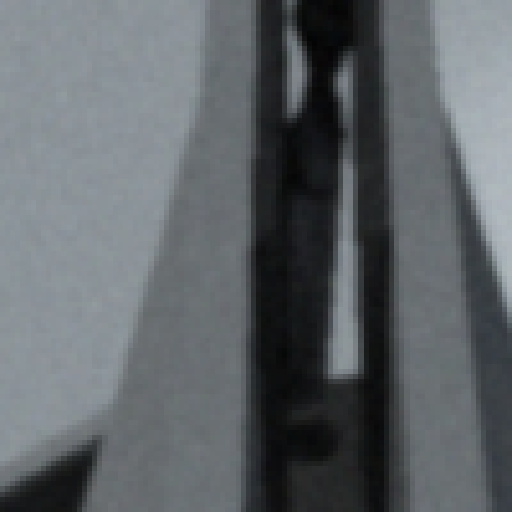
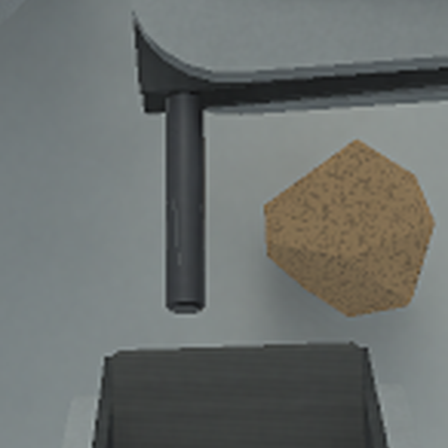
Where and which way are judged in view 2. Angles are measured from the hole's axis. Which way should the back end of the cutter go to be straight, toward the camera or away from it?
Toward the camera, by 3°.

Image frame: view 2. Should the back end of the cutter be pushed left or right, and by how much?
Left, 2°

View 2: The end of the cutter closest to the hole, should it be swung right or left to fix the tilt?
It should be swung right.

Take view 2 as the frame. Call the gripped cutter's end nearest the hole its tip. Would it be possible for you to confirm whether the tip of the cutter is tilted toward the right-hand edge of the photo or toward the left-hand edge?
It is tilted toward the left-hand edge.

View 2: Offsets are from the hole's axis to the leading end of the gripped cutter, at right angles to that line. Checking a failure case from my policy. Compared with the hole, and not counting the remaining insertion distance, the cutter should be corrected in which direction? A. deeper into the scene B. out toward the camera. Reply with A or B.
A

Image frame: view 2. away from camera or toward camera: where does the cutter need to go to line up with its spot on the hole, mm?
away from camera, 0.9 mm

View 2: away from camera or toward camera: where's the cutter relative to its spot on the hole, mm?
toward camera, 0.9 mm
